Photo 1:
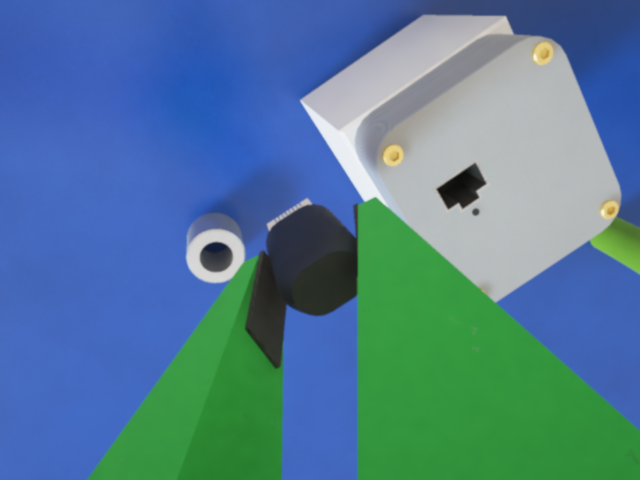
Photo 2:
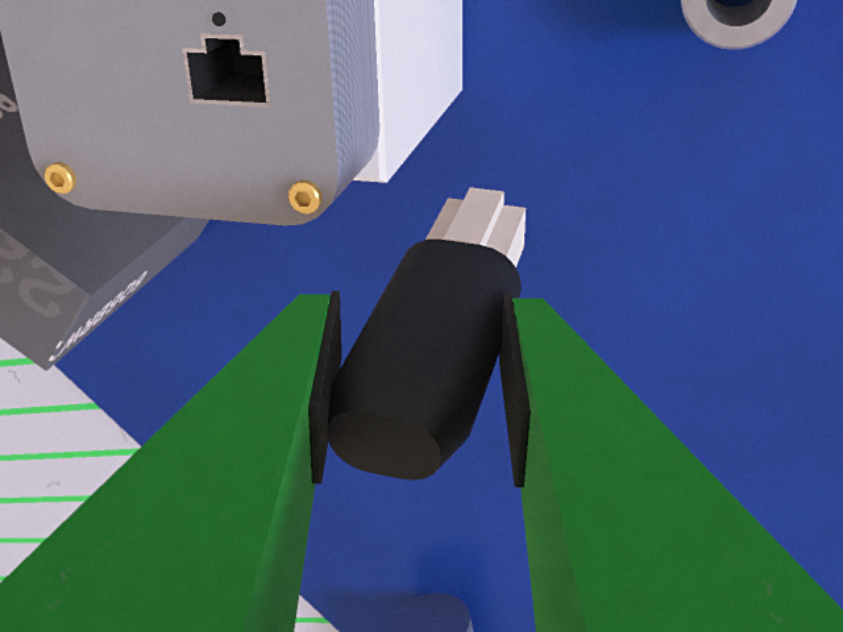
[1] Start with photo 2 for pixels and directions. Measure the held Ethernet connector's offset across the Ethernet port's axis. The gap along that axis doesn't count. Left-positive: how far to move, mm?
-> 41 mm

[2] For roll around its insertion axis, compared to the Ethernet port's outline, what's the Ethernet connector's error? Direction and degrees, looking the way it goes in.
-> Clockwise 2.3°

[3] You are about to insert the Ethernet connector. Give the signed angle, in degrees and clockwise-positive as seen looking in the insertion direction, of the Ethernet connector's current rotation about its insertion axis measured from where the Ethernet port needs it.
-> +2.3°

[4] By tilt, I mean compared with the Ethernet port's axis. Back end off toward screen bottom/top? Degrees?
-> Toward screen bottom, 7.3°

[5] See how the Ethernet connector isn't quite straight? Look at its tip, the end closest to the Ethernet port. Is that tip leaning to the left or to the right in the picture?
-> Right

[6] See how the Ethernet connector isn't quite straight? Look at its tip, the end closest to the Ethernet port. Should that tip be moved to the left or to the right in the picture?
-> Left

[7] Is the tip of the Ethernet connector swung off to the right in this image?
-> Yes.

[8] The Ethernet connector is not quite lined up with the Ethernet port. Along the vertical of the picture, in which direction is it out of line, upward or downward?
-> Downward
